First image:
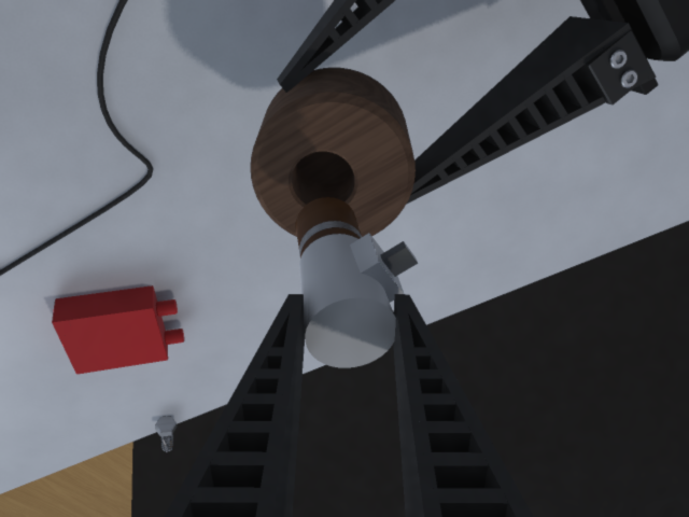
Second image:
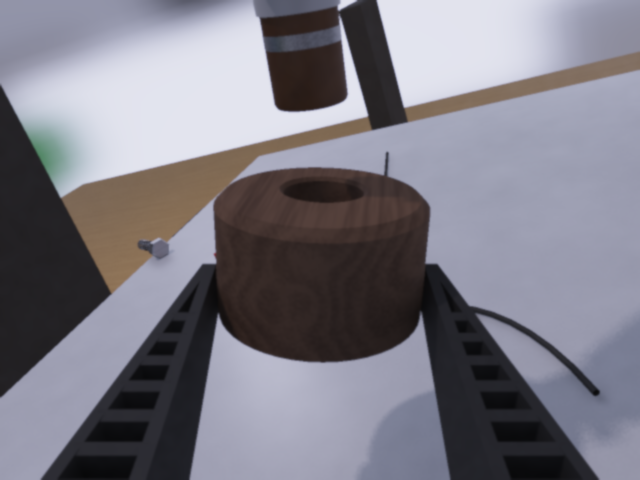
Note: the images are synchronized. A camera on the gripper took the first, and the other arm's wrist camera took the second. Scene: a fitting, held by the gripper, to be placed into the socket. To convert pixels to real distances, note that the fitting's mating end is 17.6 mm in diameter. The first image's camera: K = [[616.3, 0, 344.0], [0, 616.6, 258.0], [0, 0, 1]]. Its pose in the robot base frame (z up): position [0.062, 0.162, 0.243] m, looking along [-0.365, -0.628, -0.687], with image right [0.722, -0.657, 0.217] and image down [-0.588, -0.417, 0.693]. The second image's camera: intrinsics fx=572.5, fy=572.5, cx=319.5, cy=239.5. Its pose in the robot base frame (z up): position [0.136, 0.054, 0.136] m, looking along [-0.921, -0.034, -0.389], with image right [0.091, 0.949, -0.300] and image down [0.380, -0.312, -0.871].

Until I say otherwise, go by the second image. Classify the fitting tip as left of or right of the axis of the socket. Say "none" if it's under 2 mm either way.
left
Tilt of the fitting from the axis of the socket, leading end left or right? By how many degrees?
9 degrees right
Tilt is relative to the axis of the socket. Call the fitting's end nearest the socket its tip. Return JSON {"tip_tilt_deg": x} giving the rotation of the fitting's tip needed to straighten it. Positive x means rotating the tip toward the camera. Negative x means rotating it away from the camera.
{"tip_tilt_deg": 4}
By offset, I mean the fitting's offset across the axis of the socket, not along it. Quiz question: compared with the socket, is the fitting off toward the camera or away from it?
Away from it
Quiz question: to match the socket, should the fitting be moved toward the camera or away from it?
Toward it
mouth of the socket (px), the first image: x=323, y=182
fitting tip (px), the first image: x=325, y=222
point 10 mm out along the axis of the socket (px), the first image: x=322, y=196
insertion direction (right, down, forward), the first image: [0.01, -0.52, 0.85]
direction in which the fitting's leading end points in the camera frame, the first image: [-0.15, -0.58, 0.80]
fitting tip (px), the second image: x=311, y=102
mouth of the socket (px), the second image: x=323, y=188
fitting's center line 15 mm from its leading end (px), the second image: x=302, y=35
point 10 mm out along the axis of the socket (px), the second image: x=324, y=148
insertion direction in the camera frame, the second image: [-0.02, 0.93, 0.38]
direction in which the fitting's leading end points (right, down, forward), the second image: [0.14, 0.89, 0.44]
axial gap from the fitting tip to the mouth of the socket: 20.8 mm
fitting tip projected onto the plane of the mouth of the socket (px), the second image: x=310, y=187
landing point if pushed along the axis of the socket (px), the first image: x=327, y=191
